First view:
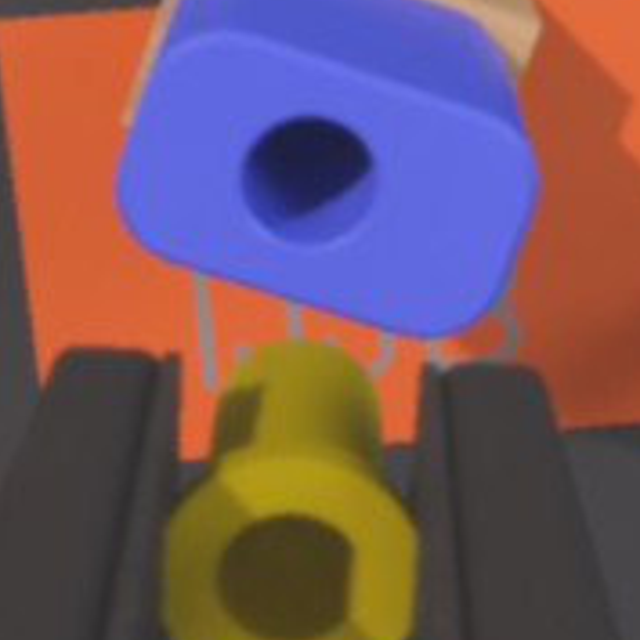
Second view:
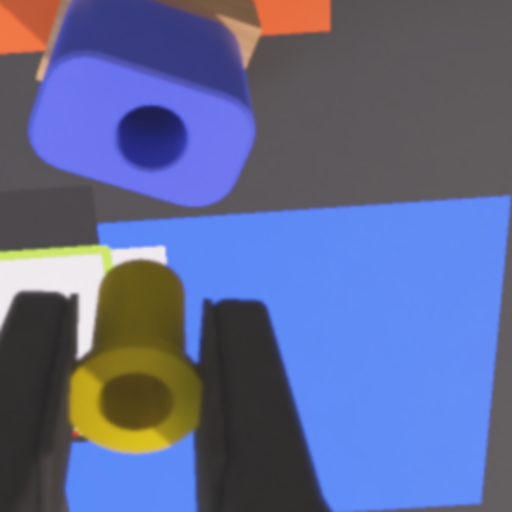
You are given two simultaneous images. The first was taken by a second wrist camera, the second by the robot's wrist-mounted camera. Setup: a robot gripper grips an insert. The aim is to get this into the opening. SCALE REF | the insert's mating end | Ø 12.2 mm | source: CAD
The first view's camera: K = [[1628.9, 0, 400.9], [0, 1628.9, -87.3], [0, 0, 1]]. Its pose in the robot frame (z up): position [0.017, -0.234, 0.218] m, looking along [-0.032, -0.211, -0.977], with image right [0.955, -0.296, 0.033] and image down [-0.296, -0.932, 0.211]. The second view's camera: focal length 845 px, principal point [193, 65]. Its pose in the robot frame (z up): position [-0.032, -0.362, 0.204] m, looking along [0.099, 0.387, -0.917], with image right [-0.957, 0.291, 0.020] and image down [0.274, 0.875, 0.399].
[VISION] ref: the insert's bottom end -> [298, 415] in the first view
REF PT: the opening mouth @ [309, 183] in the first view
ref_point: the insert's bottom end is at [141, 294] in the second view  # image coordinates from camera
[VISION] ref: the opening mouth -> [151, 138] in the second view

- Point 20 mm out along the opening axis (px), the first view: [304, 268]
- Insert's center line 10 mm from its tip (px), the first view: [294, 491]
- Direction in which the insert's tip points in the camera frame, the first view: [-0.03, -0.21, 0.98]
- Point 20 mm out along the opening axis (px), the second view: [148, 195]
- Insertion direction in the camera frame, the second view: [-0.02, -0.40, 0.92]
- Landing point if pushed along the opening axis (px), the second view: [150, 138]
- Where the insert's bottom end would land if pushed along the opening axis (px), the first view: [311, 183]
